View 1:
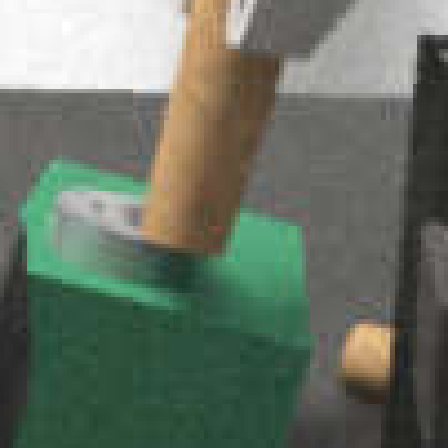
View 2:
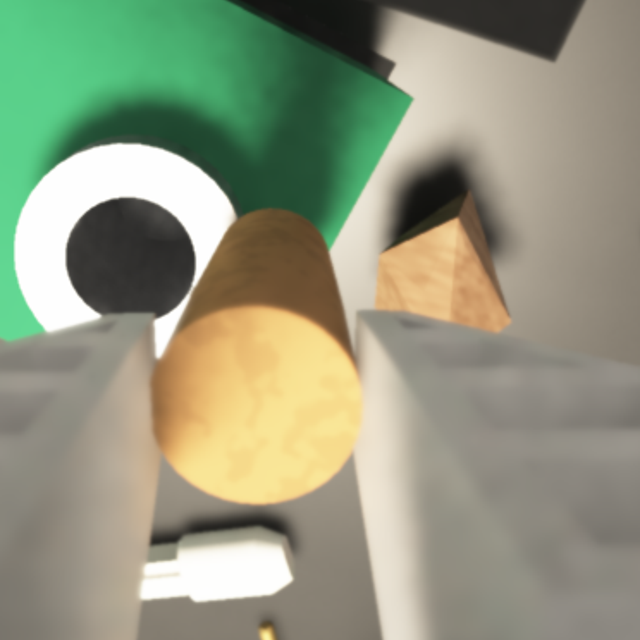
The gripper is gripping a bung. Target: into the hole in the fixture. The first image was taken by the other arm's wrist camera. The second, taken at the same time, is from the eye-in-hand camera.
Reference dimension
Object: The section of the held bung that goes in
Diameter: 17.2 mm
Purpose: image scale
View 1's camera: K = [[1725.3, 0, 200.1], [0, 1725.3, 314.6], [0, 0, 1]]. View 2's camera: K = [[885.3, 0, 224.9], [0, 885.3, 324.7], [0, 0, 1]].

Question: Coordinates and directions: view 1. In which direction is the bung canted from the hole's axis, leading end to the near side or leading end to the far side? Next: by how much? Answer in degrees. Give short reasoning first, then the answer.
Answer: If it were straight, the bung would be seen about 76° from end-on
It's seen about 79° from end-on
Its rear end leans 79 - 76 = 3° to the far side, so its leading end points to the near side
So: near side, 3 deg

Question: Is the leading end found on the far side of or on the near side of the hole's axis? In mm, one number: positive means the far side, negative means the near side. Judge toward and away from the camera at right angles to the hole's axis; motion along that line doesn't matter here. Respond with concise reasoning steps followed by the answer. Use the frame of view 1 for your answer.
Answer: View 1: leading end at (182,242), hole at (139,217)
View 2: leading end at (271,266), hole at (130,261)
Let g be the gap along the axis, d the offset away from view 1's camera, and s the offset to the right in view 1
s ≈ 8.6 mm
In view 1 it looks -2.2 mm out along the axis: 0.97 g + 0.23 d = -2.2
In view 2 it looks 16.7 mm across the axis (right is positive): -1.0 d - 0.02 s = 16.7
Solving: g = 1.7 mm, d = -16.9 mm
So: -16.9

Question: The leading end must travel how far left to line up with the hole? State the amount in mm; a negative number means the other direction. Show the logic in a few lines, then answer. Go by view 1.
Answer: Leading end at (182,242), hole at (139,217)
Gap along the axis ≈ 1.7 mm
Pushed straight in, it lands at (179,251)
Its miss has a component of 47.8 px right
Scale that way ≈ 5.57 px/mm
Offset = 47.8 / 5.57 = 8.6 mm
So: 8.6

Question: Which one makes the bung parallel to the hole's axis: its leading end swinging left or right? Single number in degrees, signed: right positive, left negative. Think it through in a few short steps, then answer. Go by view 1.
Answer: Leading end at (182,242)
30 mm back along its center line: (228,75)
If it were straight, that would be at (228,77)
The difference has a component of 1.0 px left
At about 5.87 px/mm, that's 1.0 / 5.87 = 0.2 mm
Its rear end leans asin(0.2 / 30) = 0° that way
So: 0
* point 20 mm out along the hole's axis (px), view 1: (168,113)
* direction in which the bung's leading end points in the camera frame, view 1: [-0.26, 0.94, 0.23]
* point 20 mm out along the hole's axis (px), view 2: (104,311)
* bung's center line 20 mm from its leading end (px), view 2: (265,316)
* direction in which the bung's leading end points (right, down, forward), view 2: [0.08, -0.34, 0.94]
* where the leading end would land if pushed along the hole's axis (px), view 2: (271,262)

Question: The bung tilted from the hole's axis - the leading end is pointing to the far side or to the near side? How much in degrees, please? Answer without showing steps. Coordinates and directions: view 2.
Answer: 0 deg
